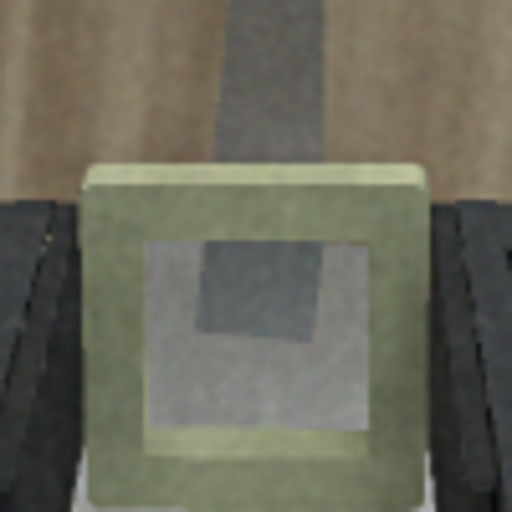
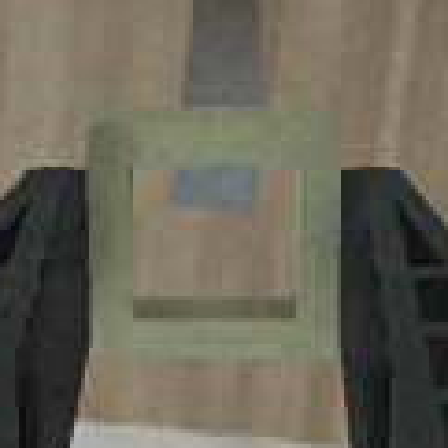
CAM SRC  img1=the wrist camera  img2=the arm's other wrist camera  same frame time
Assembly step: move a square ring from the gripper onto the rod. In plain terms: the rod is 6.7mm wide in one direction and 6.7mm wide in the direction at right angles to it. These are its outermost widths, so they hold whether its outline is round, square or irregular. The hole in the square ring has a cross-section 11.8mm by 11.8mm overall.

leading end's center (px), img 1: (257, 324)
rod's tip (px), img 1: (259, 282)
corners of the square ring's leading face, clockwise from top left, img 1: (85, 161), (427, 162), (423, 481), (93, 480)
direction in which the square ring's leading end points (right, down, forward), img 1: [0.01, -0.33, 0.94]
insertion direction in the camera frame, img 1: [0.01, -0.38, 0.92]
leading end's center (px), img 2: (215, 223)
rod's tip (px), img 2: (217, 168)
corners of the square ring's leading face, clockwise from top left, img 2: (89, 105), (339, 105), (335, 335), (95, 336)
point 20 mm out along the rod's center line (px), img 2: (214, 242)
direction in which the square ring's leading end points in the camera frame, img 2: [-0.01, -0.36, 0.93]
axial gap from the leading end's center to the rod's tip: 0.0101 m
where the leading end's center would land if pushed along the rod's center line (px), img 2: (216, 187)
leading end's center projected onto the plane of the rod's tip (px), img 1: (260, 257)

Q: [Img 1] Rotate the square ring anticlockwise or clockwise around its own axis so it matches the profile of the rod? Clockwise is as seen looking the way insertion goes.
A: clockwise

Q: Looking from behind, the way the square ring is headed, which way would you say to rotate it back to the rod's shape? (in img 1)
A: Clockwise.

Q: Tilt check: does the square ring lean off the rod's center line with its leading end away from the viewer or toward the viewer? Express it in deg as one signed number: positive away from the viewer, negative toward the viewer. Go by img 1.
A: 3

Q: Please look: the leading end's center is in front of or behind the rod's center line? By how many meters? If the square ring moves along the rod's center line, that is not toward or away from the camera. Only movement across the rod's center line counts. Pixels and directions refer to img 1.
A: in front, 0.0015 m

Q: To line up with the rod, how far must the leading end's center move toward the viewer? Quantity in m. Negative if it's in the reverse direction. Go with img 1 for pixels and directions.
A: -0.0015

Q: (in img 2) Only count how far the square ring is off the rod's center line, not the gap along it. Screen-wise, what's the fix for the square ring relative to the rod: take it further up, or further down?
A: Take it further up on the screen.

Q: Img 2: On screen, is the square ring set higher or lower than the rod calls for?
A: lower
